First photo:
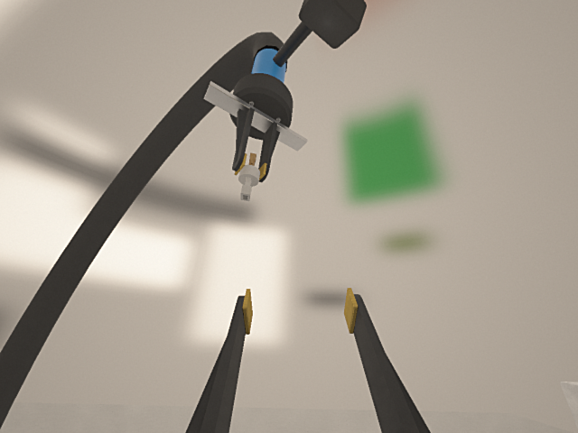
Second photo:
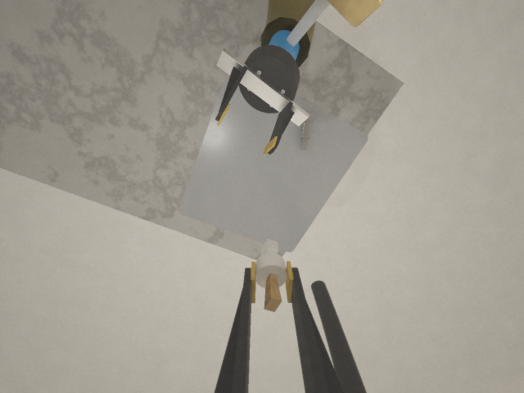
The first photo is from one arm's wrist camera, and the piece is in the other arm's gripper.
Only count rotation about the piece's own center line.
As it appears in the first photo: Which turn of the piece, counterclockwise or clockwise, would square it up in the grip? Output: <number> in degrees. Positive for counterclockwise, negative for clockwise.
-23
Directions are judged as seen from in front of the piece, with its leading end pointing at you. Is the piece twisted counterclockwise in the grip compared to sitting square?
yes
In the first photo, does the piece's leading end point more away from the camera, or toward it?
toward
